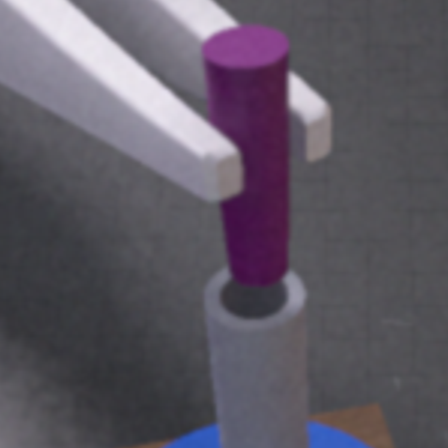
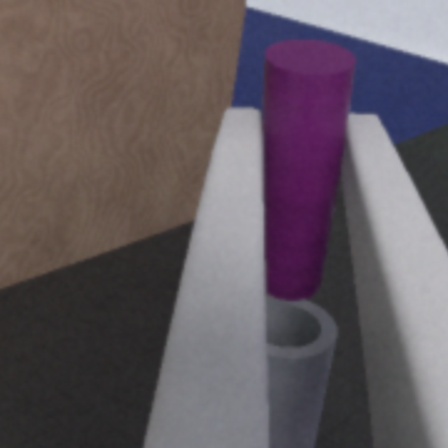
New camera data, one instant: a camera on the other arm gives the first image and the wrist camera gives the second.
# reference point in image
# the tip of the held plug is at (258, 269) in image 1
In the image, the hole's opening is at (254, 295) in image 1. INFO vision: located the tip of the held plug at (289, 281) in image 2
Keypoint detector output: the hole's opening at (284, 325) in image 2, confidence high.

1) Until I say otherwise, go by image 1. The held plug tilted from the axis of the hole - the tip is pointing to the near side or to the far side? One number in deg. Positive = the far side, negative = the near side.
-5.7

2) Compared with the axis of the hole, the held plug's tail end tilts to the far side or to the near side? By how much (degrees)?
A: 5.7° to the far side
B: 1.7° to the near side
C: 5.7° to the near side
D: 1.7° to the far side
A

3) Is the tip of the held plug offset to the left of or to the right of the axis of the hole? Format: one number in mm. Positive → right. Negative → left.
1.2

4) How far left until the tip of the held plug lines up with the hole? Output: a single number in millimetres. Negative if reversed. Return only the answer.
1.2

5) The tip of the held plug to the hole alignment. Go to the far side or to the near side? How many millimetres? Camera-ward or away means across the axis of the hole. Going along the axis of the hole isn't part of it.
Far side, 1.9 mm

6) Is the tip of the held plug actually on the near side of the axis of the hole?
Yes
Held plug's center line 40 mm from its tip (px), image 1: (246, 72)
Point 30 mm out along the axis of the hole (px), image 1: (245, 169)
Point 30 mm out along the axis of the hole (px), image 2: (306, 182)
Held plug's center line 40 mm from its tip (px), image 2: (308, 83)
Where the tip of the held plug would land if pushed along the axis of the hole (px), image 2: (284, 318)
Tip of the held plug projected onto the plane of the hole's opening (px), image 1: (260, 301)

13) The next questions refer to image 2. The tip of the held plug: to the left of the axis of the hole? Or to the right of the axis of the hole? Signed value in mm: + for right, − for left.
-0.2
